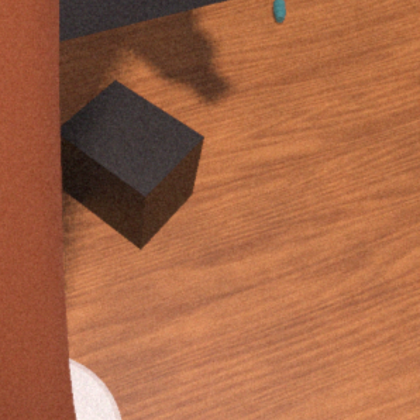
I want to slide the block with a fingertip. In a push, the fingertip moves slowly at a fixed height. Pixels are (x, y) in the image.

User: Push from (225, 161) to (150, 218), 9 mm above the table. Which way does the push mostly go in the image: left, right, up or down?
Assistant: left

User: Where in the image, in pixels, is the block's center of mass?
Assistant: (128, 165)

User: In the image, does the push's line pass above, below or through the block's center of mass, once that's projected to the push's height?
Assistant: Below it

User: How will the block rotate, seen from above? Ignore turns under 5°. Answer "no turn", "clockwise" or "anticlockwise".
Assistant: clockwise
